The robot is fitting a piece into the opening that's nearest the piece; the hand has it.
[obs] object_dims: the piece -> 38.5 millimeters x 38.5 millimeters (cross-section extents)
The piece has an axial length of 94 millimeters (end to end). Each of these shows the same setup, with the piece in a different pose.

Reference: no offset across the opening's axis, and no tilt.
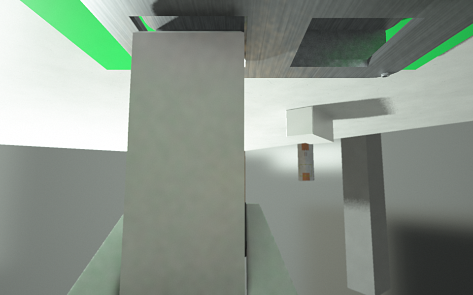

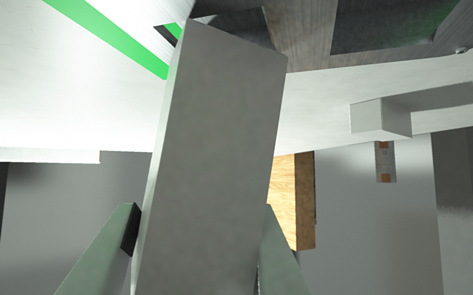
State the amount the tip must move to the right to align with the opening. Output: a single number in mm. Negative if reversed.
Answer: +0.1
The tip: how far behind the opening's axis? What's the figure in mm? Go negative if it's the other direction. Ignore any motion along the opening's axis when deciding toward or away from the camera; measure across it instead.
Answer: 0.0
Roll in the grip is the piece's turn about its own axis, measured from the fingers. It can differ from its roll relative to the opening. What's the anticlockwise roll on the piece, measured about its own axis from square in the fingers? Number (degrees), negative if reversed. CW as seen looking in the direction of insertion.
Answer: -23
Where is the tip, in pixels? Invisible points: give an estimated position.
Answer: (224, 56)
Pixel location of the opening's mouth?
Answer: (224, 46)
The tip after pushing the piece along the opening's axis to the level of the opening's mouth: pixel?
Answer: (224, 46)
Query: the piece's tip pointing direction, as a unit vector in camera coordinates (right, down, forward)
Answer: [0.16, -0.98, 0.08]

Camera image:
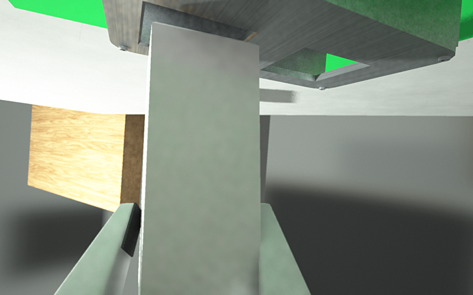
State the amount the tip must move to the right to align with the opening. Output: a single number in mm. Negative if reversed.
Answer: -2.7
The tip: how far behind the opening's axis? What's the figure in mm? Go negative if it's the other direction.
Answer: +0.8
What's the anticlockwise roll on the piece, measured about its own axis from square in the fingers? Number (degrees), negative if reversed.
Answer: -22
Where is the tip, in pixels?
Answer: (197, 56)
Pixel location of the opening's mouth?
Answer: (192, 39)
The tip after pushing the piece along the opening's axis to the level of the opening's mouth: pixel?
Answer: (198, 41)
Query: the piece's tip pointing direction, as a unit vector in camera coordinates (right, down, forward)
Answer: [0.00, -0.99, 0.11]
